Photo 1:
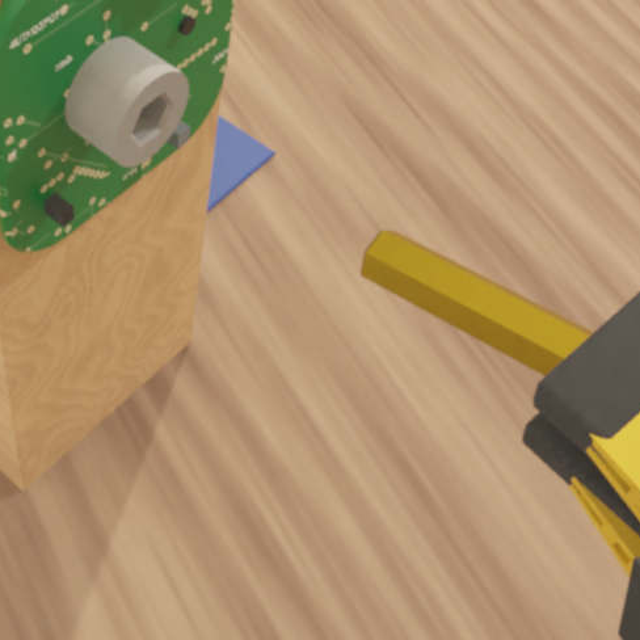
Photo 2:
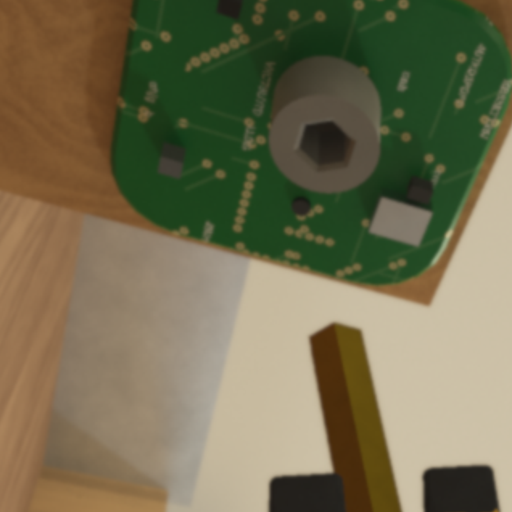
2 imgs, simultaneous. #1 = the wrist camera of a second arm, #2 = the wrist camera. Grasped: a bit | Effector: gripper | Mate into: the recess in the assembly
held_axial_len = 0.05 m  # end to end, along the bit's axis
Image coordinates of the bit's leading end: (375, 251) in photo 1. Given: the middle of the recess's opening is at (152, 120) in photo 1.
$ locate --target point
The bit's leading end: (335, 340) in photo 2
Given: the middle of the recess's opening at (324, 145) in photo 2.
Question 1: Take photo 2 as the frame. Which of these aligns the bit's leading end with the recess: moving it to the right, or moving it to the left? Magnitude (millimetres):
2.8 mm left
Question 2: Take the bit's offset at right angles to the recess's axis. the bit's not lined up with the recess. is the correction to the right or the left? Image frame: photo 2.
to the left
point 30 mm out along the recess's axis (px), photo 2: (316, 283)
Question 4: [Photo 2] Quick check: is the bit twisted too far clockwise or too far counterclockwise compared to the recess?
counterclockwise
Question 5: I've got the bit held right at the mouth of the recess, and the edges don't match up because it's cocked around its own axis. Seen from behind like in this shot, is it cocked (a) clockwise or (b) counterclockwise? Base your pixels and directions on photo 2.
b
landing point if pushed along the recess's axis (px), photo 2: (343, 157)
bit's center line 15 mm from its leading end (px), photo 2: (354, 433)
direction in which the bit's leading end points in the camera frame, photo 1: [-0.70, -0.49, 0.52]
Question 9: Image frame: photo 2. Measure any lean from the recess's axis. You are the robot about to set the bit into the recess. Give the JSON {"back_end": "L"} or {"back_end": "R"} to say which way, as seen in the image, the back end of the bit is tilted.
{"back_end": "R"}
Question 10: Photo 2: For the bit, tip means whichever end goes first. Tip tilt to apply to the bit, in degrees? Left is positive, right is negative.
-10.2°
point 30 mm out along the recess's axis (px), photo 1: (315, 234)
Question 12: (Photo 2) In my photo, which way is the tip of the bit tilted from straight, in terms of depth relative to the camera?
Toward the camera
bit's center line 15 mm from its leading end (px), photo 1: (477, 305)
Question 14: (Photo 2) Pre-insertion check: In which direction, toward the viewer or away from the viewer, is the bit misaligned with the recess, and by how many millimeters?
Away from the viewer, 1.6 mm
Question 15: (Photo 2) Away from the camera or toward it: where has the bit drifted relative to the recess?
Away from it
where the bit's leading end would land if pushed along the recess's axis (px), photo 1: (157, 101)
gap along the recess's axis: 38.5 mm
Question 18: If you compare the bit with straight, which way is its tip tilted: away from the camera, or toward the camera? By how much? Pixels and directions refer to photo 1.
Away from the camera, 8.4 degrees
